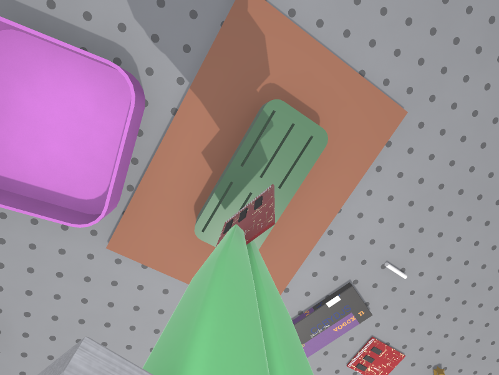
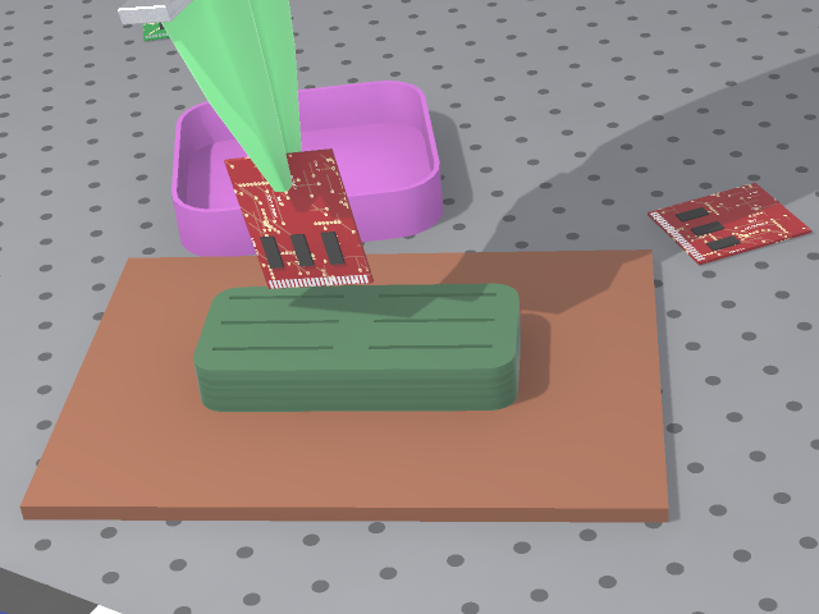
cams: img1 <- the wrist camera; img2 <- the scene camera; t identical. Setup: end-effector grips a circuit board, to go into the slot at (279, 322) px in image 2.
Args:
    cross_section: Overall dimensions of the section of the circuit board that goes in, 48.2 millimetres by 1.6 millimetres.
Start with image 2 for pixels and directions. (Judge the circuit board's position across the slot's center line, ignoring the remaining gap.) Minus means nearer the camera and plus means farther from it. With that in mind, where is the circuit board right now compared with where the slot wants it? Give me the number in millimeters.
-3 mm

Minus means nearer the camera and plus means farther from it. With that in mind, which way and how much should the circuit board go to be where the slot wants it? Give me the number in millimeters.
+3 mm

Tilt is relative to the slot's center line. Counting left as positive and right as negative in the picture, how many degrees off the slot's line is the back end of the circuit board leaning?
10°

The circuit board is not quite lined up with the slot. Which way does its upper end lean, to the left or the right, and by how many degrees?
To the left, 10°

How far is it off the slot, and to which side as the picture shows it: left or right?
18 mm to the right

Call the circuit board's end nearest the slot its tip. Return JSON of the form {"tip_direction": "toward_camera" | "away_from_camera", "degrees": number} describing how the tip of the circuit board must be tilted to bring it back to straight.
{"tip_direction": "away_from_camera", "degrees": 9}

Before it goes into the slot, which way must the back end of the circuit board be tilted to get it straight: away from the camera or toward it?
The back end must be tilted 9° toward the camera.

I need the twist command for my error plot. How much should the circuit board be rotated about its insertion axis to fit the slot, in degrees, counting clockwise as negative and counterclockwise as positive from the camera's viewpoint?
16°

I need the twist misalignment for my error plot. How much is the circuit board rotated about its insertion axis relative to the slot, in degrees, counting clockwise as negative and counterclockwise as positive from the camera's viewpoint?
-16°

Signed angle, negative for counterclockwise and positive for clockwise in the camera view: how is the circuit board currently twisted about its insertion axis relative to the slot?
16°
